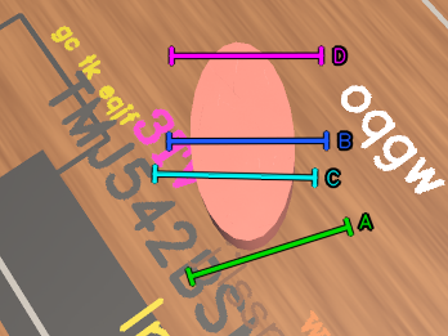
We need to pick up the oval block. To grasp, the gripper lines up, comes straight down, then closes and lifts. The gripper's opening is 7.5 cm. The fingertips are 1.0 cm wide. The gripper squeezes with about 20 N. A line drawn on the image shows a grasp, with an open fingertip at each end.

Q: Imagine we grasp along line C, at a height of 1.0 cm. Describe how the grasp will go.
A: It's held firmly, and lifts cleanly.
